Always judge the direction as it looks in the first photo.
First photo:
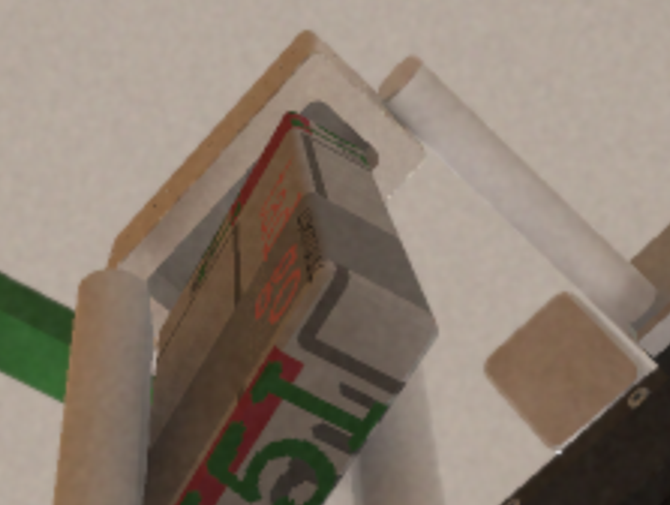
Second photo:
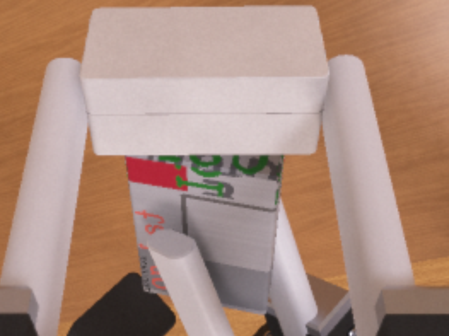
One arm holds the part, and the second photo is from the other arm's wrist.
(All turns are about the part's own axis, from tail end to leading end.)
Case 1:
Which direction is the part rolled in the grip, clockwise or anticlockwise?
Clockwise
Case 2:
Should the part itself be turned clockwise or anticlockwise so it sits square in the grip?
Anticlockwise
